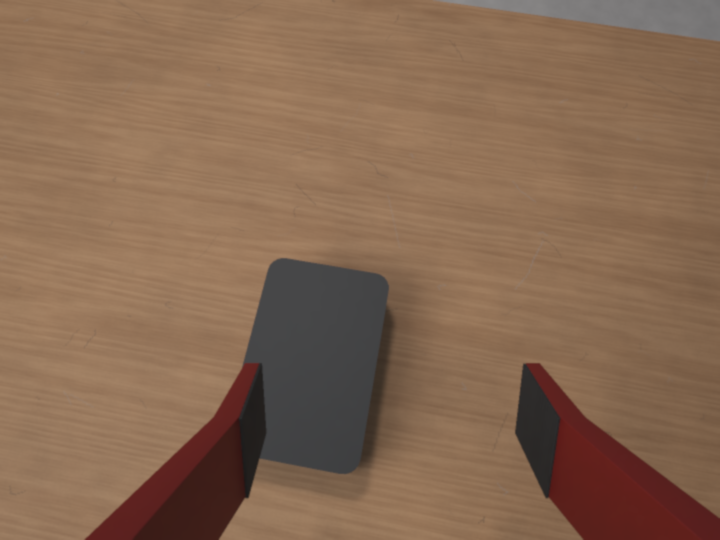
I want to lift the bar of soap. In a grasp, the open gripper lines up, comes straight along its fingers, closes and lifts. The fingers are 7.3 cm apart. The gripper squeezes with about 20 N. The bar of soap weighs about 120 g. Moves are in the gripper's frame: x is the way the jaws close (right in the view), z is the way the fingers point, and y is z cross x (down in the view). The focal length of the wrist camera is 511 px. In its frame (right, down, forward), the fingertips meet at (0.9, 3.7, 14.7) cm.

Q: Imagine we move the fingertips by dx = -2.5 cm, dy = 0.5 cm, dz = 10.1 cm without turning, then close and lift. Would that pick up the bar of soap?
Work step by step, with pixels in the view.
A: Open fingertips: (248, 290) and (401, 290)
Their height above the table: 2.8 cm
Way in: clear.
The fingers overlap it by 0.9 cm from their tips.
Width at the pads: 6.2 cm
Once gripped, the pads press on it about 15° from head-on.
Weight: about 120 g
Center of mass: (313, 363)
The pads can hold that.
Answer: Yes

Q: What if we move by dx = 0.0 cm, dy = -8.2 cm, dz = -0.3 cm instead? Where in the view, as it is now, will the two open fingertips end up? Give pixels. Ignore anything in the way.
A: (242, 98) and (558, 100)

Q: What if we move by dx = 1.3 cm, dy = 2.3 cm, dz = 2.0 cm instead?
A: (315, 426) and (530, 426)

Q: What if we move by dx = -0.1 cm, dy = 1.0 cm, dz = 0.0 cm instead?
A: (261, 429) and (510, 429)

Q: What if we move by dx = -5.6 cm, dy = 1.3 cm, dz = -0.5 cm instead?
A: (68, 448) and (324, 448)

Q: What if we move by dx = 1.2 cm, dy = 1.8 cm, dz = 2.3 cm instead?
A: (314, 406) and (529, 407)

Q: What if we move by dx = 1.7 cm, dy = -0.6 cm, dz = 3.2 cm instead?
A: (328, 332) and (541, 332)

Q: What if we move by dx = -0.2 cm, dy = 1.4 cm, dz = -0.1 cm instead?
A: (258, 439) and (506, 440)

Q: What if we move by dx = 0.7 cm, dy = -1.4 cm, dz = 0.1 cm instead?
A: (287, 352) and (547, 352)
